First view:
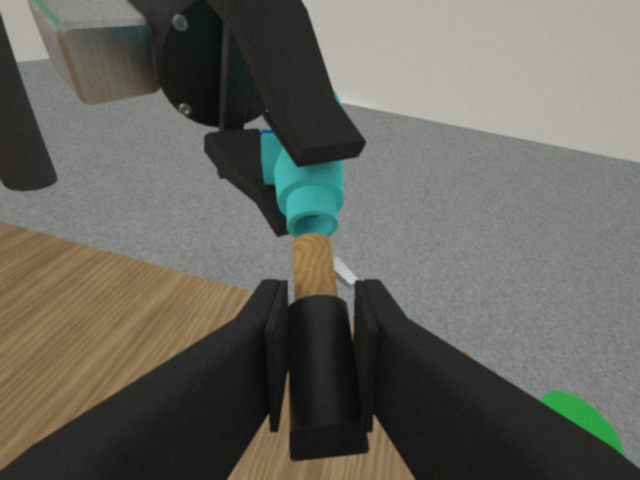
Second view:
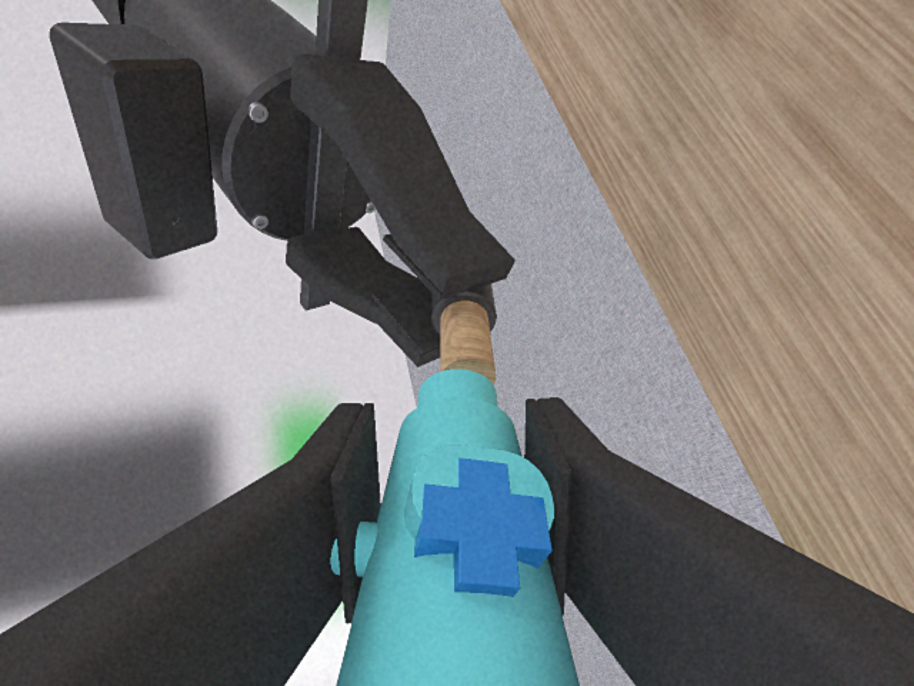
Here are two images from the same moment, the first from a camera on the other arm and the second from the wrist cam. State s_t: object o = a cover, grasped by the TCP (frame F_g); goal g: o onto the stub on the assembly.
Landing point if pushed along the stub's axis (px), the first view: [314, 239]
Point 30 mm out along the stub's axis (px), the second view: [477, 512]
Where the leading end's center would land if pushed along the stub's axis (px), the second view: [456, 379]
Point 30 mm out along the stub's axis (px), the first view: [305, 176]
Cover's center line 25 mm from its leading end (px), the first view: [308, 170]
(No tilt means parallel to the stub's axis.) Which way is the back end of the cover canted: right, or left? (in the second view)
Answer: It's canted left.
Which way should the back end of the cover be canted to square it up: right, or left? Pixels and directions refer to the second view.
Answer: It should be canted right.
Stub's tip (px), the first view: [311, 244]
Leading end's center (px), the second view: [457, 396]
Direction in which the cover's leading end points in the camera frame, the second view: [0.00, -0.65, 0.76]
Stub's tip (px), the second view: [468, 378]
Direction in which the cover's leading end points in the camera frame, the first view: [0.07, 0.82, -0.56]
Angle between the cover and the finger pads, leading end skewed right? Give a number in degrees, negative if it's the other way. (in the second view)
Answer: 2
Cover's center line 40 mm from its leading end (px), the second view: [457, 619]
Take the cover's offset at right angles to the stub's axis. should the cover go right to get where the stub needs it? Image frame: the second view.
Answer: yes
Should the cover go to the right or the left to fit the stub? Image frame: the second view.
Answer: It should go to the right.
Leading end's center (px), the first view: [312, 227]
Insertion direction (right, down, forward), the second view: [-0.03, -0.64, 0.76]
